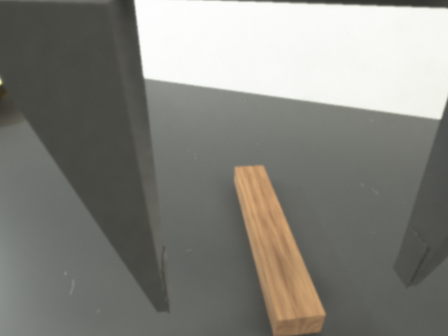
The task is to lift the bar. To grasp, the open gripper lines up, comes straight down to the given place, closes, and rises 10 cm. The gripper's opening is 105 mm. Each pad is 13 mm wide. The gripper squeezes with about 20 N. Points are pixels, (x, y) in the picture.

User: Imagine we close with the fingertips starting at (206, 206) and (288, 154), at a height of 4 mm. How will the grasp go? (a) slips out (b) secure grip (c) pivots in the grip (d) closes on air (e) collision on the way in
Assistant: a
